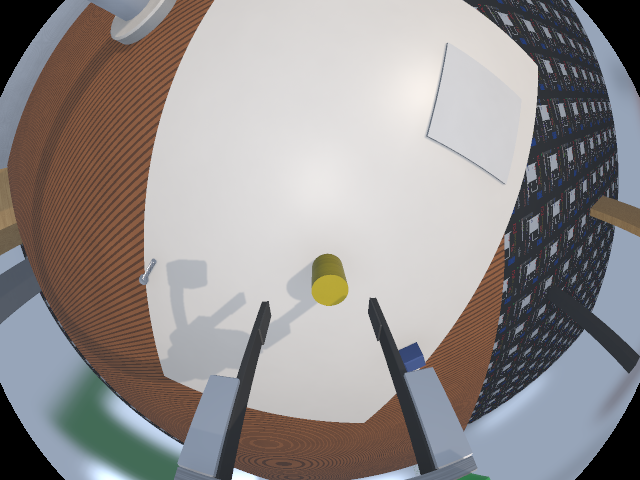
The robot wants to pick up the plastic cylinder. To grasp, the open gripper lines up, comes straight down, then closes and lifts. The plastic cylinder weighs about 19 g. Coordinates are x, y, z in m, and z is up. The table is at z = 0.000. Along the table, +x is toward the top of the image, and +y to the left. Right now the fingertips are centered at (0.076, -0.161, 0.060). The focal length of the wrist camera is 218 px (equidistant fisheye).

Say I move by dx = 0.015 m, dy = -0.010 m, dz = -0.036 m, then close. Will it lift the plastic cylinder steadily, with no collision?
No
